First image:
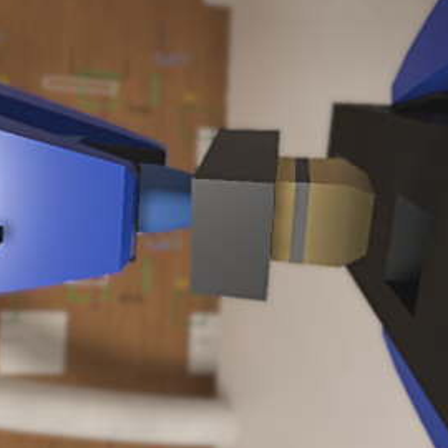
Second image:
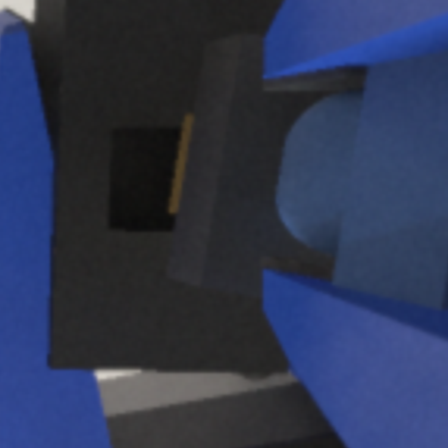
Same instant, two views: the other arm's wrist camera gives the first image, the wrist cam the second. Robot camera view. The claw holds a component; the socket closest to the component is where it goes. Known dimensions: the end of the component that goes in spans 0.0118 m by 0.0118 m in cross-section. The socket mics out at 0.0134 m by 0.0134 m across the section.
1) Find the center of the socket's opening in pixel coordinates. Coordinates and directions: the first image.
(405, 251)

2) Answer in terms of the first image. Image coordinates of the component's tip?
(366, 212)

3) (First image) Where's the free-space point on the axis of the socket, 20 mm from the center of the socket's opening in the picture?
(253, 237)

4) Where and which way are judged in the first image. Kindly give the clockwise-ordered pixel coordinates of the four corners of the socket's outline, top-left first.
(397, 192), (431, 215), (413, 317), (384, 280)

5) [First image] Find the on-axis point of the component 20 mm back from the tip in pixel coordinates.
(220, 202)

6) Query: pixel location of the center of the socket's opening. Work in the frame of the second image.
(162, 179)

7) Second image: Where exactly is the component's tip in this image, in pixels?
(216, 171)

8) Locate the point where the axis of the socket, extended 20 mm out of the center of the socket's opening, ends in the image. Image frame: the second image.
(231, 202)

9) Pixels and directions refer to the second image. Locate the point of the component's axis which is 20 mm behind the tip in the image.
(292, 173)

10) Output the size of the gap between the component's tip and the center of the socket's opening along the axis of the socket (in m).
0.005

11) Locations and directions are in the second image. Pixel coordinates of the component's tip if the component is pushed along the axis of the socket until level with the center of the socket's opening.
(199, 167)

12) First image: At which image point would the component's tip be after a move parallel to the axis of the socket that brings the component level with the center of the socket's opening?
(406, 216)

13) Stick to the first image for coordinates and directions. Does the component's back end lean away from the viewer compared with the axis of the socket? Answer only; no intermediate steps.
Yes

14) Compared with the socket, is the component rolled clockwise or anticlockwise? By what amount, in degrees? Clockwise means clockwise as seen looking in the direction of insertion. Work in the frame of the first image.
8.9 degrees clockwise

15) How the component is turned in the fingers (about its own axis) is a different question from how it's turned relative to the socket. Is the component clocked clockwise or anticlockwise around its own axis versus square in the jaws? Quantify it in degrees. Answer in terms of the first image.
8.9 degrees clockwise

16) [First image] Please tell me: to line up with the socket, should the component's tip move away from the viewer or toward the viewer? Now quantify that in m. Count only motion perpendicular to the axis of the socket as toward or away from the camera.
0.000 m

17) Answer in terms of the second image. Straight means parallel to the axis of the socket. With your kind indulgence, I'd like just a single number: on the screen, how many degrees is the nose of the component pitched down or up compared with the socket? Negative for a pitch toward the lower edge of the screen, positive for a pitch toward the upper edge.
-5.5°

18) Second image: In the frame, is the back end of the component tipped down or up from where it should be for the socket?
up
